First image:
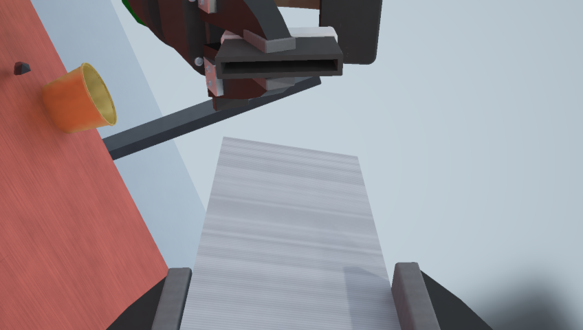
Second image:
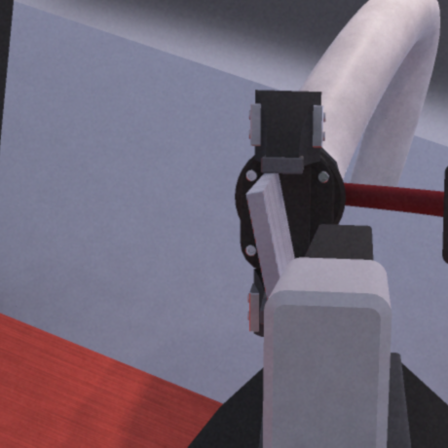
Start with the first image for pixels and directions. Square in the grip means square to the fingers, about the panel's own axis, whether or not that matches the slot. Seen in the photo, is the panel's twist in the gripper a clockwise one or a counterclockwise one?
It's a clockwise twist.

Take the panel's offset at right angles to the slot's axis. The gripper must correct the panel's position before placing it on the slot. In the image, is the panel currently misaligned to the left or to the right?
To the right

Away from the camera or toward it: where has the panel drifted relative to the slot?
Away from it

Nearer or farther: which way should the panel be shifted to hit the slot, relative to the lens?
Nearer

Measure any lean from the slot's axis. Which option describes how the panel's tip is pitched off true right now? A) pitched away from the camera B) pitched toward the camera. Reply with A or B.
B

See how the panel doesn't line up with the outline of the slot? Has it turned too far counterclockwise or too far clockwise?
clockwise

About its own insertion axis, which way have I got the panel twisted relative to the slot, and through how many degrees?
Clockwise, through 12 degrees.
